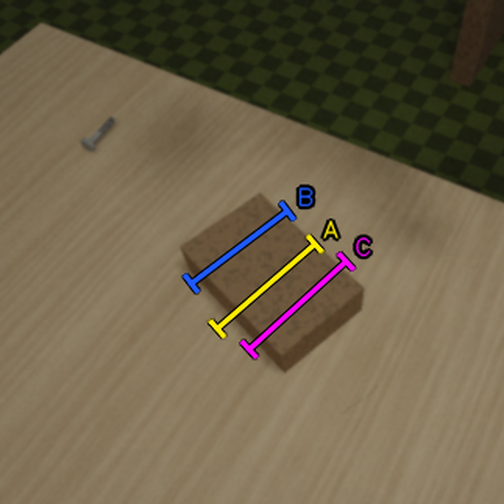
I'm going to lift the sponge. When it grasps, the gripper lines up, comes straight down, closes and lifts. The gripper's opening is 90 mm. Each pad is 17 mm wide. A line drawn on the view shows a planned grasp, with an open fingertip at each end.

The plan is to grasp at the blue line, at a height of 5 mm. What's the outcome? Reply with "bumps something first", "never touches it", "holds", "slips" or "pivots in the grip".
holds
